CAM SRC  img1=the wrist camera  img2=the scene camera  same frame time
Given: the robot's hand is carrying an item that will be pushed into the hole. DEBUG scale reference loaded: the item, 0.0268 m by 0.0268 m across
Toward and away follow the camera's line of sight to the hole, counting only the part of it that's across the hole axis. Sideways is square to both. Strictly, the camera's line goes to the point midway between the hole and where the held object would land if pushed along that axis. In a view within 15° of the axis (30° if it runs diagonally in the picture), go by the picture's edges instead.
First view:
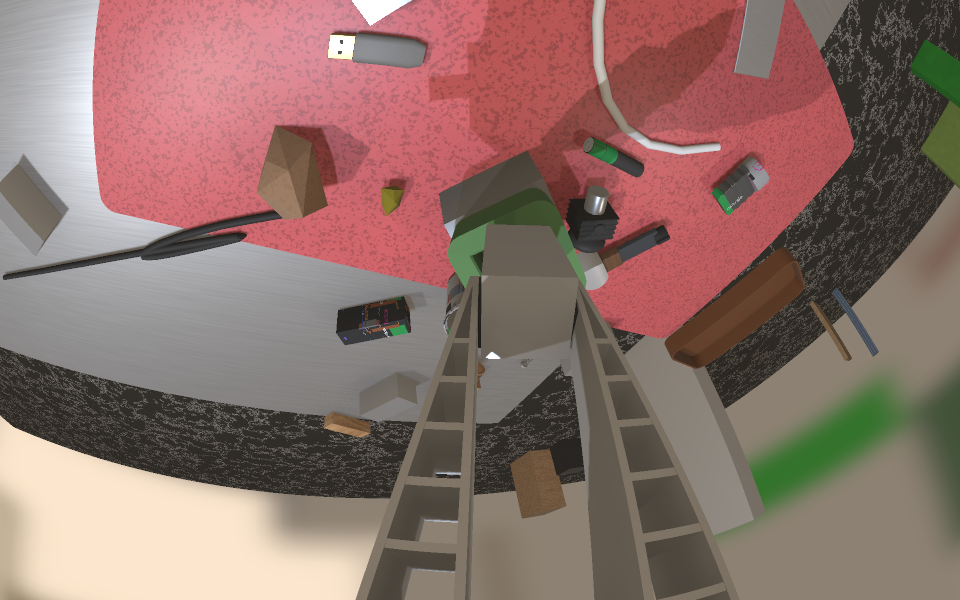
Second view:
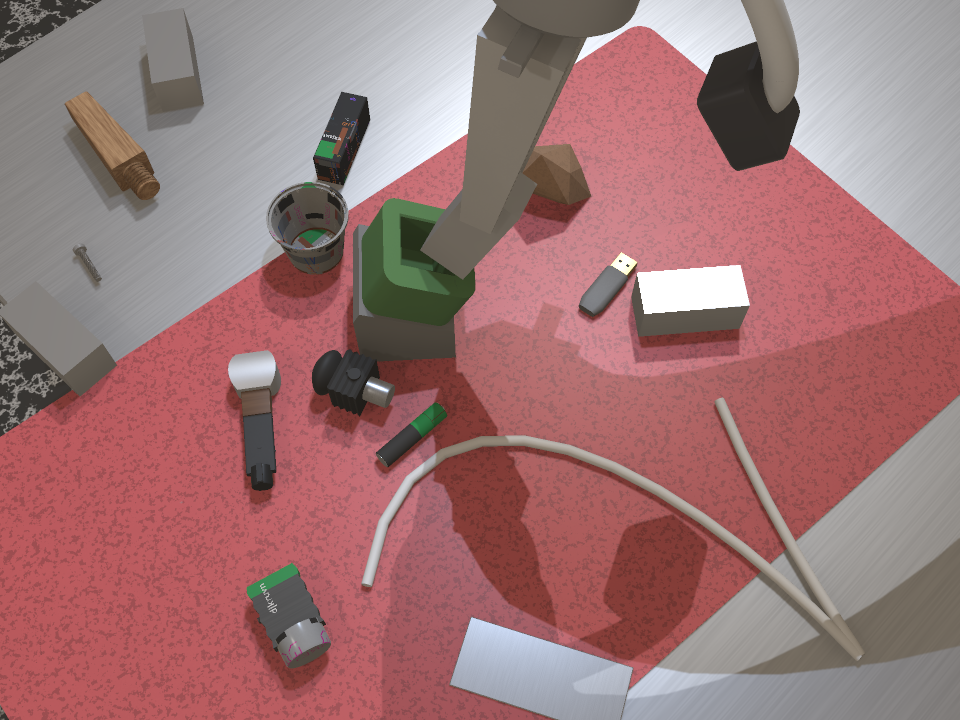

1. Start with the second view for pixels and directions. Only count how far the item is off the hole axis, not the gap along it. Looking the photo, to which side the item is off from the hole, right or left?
Right
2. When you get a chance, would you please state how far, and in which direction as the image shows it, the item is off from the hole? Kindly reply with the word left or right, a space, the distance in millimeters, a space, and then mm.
right 10.3 mm
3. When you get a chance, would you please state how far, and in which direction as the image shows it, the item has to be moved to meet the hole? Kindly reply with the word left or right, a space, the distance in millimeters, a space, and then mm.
left 10.3 mm
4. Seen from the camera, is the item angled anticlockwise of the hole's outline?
No
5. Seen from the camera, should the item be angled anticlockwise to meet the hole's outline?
Yes
